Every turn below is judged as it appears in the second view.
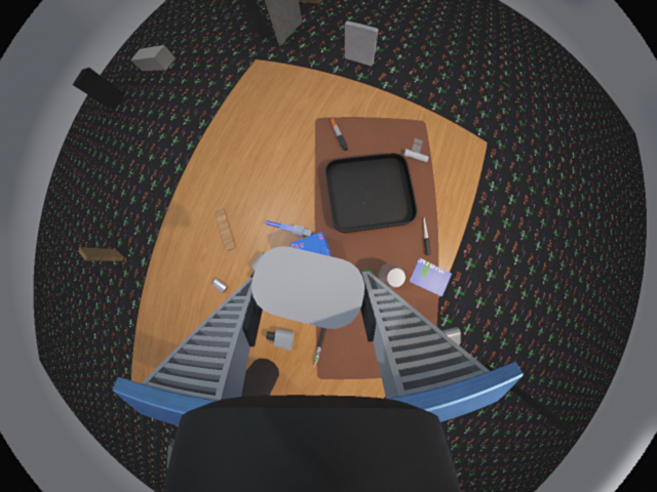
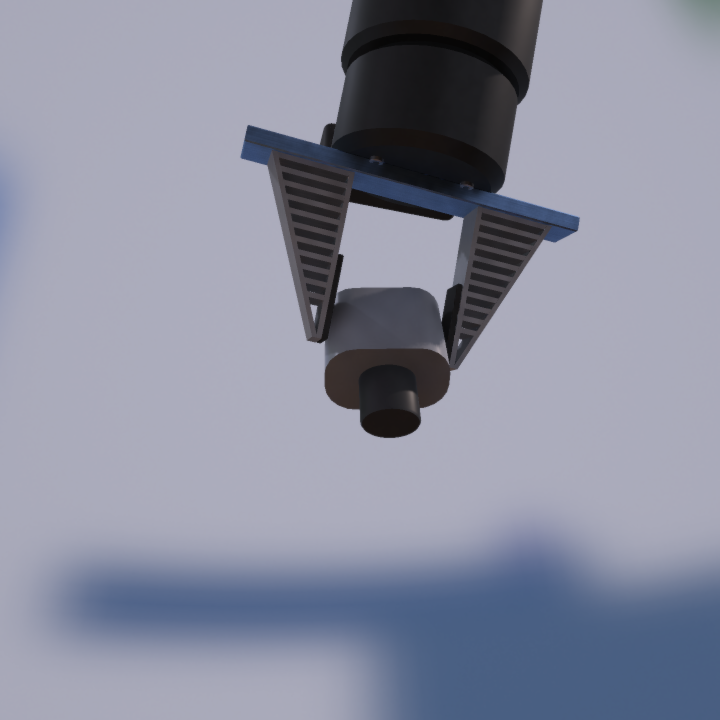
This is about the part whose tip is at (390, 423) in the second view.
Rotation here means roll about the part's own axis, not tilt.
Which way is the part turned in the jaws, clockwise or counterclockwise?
Counterclockwise
